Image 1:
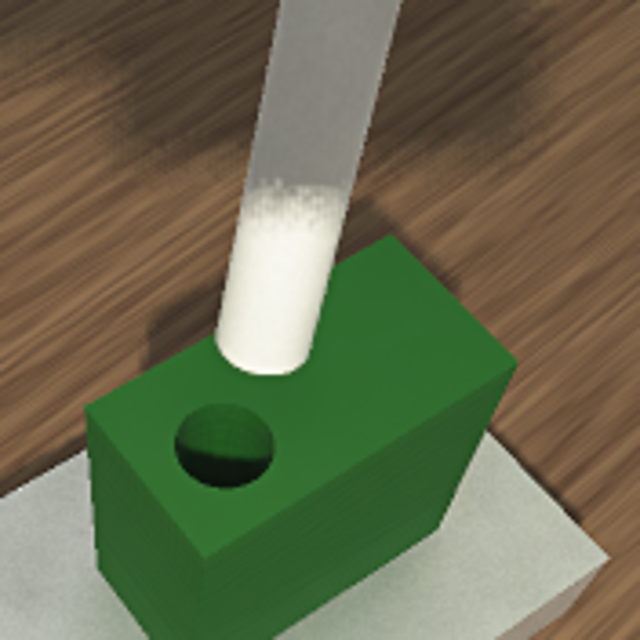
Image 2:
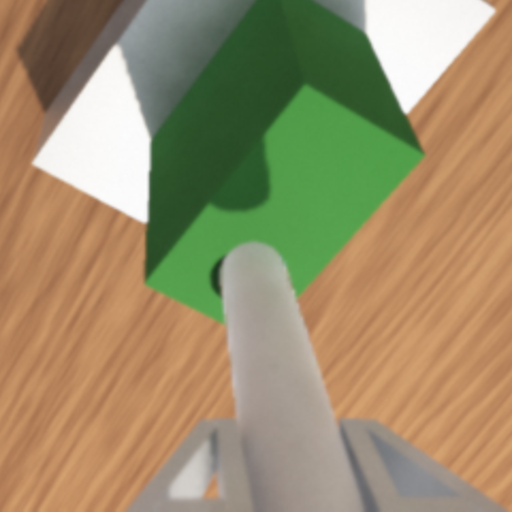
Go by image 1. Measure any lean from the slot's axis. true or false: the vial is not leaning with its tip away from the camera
true
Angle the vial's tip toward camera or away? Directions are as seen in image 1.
away
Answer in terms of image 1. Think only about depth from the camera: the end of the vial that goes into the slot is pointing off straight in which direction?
Toward the camera
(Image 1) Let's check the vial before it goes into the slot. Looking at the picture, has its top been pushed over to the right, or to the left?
Right
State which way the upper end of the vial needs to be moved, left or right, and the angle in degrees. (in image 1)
Left, 4 degrees
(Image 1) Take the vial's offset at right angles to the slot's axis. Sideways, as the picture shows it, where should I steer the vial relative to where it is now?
Further left
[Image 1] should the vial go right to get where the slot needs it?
no
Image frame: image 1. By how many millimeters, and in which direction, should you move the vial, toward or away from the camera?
8.7 mm toward the camera
